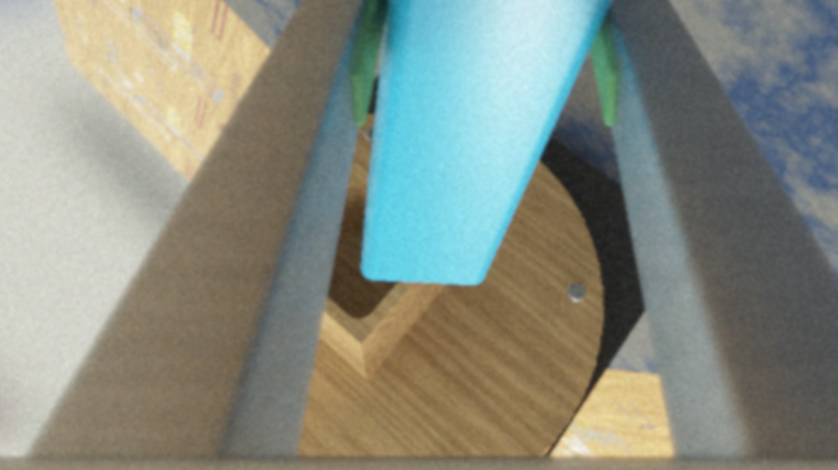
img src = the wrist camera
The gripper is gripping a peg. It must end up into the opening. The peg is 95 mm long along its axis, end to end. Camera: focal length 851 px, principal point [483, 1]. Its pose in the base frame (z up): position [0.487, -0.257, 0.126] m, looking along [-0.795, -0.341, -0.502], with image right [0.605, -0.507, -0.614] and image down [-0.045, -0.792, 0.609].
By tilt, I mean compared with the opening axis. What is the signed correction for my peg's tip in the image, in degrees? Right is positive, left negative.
5°

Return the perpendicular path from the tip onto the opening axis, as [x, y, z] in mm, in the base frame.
[-13.9, 14.0, 0.8]

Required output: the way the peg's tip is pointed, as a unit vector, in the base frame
[-0.75, -0.66, 0.06]

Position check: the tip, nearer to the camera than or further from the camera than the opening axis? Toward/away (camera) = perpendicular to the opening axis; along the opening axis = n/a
nearer

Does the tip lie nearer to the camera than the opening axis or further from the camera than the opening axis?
nearer

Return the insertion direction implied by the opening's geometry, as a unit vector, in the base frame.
[-0.71, -0.71, 0.00]

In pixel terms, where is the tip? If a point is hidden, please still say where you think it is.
[425, 224]

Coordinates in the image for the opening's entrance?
[357, 247]

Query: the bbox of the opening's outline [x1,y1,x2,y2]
[279, 177, 433, 326]

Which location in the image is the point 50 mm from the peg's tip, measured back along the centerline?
[459, 92]

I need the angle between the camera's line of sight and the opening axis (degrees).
21 deg

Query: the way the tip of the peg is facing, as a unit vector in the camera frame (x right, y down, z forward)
[-0.15, 0.59, 0.79]

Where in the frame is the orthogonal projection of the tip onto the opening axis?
[346, 167]

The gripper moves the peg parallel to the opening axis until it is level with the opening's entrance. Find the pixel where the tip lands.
[422, 297]
